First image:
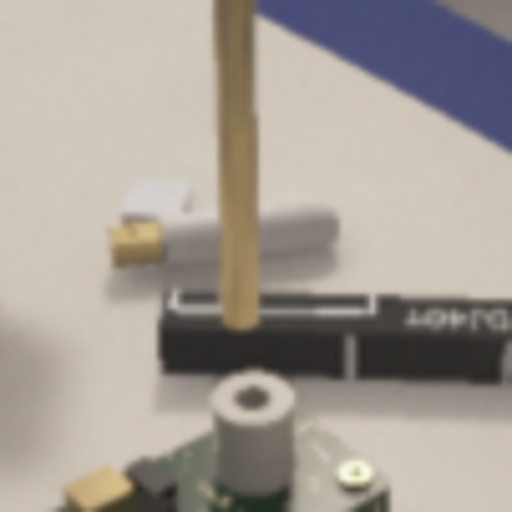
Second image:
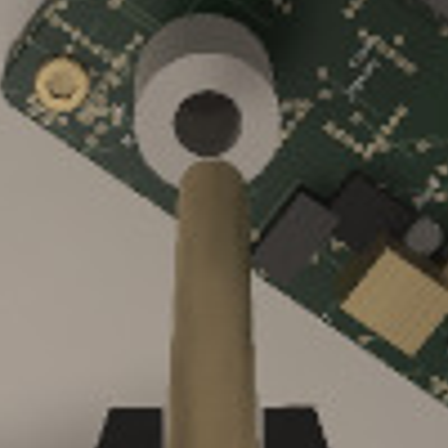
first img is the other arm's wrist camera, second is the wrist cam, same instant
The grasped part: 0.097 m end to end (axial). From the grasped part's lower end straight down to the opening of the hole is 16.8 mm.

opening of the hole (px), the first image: (252, 398)
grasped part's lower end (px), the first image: (240, 318)
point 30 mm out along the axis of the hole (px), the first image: (246, 253)
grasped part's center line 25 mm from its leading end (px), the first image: (238, 188)
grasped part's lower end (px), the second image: (212, 190)
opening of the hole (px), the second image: (208, 124)
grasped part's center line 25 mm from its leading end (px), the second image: (212, 278)
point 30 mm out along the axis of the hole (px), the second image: (217, 220)
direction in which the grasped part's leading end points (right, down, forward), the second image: [-0.02, -0.30, 0.95]
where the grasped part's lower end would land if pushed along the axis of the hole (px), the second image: (207, 139)
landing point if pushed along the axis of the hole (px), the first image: (244, 396)

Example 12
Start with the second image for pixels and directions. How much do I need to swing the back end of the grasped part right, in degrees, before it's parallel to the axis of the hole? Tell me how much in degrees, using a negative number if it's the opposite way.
+2

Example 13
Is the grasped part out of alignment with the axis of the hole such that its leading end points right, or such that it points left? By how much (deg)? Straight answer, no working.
2° right

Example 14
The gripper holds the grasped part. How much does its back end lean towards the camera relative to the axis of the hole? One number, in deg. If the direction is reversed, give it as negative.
+1

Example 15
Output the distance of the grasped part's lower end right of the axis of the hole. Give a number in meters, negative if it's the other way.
-0.0002

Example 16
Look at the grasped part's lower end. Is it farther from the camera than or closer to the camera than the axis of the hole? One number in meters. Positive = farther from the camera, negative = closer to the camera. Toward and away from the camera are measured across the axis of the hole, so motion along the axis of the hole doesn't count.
+0.0016

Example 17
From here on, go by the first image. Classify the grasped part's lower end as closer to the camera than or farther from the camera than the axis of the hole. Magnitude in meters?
0.0005 m farther
